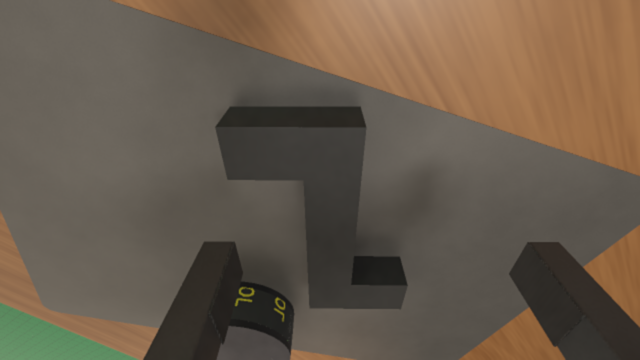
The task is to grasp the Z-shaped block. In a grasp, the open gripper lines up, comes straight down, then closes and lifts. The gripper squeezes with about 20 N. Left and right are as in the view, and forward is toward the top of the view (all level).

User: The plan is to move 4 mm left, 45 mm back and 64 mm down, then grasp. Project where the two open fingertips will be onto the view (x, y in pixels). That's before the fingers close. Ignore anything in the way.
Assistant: (270, 222) and (423, 222)

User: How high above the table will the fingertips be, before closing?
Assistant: 8 mm

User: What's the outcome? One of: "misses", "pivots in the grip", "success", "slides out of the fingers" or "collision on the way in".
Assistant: success
